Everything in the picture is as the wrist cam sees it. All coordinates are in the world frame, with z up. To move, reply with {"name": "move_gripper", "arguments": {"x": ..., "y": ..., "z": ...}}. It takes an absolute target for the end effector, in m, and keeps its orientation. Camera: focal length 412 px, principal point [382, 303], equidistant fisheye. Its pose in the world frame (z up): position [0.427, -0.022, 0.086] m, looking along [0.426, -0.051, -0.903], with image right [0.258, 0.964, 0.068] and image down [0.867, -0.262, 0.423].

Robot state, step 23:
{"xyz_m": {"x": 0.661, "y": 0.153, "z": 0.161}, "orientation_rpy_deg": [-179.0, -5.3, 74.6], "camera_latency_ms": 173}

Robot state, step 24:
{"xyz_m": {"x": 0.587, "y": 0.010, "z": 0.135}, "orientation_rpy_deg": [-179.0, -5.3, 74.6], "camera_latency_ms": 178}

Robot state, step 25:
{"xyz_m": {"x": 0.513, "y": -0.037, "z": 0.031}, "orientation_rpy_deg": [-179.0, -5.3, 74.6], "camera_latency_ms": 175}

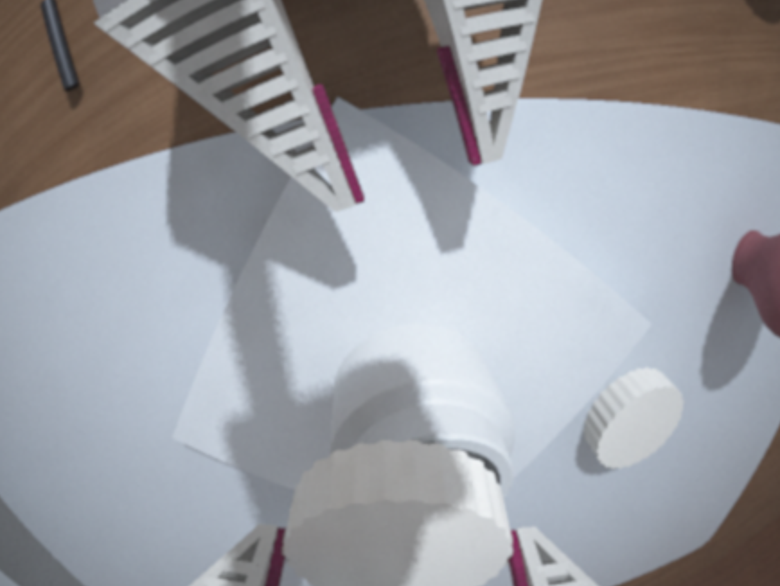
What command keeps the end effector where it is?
{"name": "move_gripper", "arguments": {"x": 0.513, "y": -0.037, "z": 0.031}}

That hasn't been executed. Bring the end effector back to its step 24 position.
{"name": "move_gripper", "arguments": {"x": 0.587, "y": 0.010, "z": 0.135}}

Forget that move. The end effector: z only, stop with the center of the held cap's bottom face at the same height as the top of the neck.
{"name": "move_gripper", "arguments": {"x": 0.513, "y": -0.037, "z": 0.024}}
